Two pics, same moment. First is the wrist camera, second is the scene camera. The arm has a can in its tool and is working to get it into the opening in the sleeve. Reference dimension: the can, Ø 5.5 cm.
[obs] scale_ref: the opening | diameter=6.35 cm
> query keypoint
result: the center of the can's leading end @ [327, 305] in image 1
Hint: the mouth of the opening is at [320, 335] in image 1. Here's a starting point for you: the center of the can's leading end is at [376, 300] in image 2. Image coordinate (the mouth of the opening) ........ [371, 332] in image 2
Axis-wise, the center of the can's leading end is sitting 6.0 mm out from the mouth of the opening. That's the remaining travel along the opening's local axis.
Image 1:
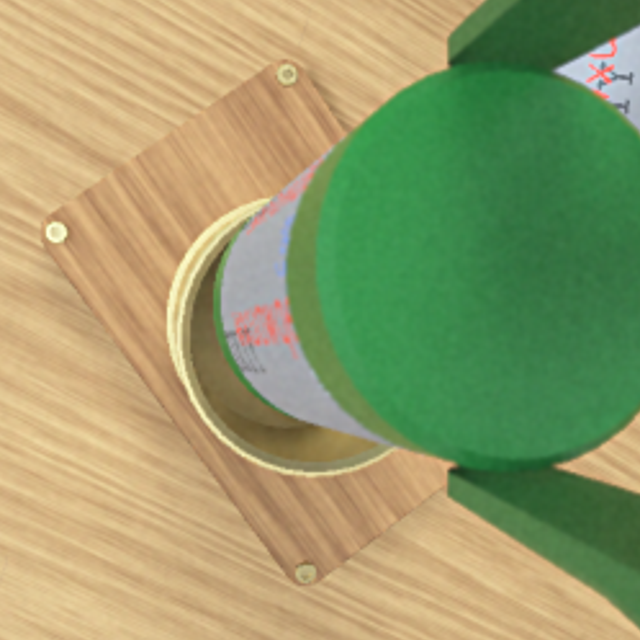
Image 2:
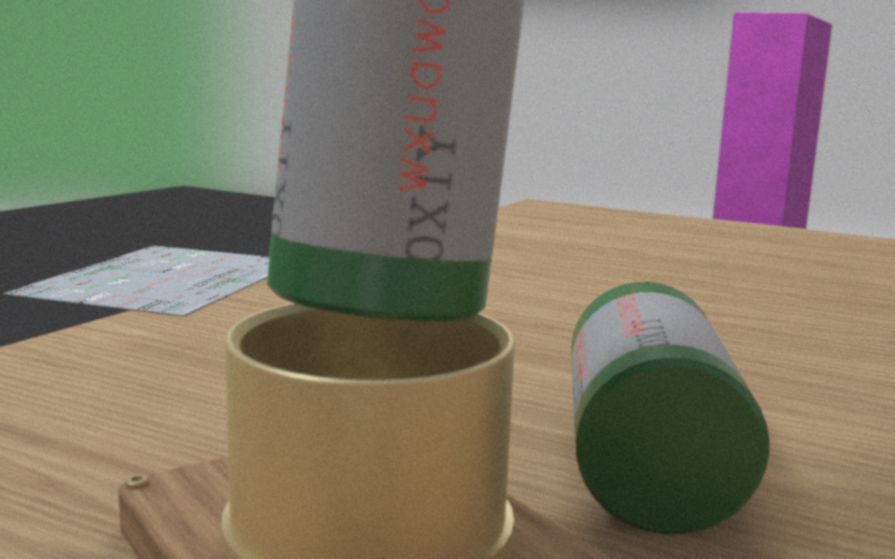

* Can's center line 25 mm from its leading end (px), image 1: [358, 298]
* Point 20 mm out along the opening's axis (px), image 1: [336, 343]
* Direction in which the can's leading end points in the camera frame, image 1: [-0.25, 0.05, 0.97]
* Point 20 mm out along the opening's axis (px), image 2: [373, 252]
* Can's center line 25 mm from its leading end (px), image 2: [387, 202]
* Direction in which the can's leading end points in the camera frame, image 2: [-0.12, 0.99, 0.12]
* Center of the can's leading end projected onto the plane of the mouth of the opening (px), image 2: [376, 324]
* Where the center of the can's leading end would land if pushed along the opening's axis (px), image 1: [322, 304]

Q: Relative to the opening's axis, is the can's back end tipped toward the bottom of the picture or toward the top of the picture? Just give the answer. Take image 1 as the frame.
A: Up

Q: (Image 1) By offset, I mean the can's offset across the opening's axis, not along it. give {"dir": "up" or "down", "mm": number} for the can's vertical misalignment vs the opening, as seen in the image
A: {"dir": "up", "mm": 7.7}

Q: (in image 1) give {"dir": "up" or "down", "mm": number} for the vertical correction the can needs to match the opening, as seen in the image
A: {"dir": "down", "mm": 7.7}

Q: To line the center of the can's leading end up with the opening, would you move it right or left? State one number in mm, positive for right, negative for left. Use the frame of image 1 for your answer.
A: -0.5

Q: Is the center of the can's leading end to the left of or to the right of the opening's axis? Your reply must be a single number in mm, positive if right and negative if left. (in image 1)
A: +0.5

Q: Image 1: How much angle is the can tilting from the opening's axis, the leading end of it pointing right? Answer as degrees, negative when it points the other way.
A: -5

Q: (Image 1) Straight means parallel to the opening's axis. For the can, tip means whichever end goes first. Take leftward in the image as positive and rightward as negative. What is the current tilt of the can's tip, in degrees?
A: 5°

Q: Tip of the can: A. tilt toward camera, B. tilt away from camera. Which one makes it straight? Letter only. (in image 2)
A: B

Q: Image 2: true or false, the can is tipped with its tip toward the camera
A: true

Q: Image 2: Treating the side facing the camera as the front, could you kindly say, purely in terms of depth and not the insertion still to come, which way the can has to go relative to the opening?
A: Toward the front

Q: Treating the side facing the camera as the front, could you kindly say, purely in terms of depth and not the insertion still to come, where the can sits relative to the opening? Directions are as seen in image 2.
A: Behind it
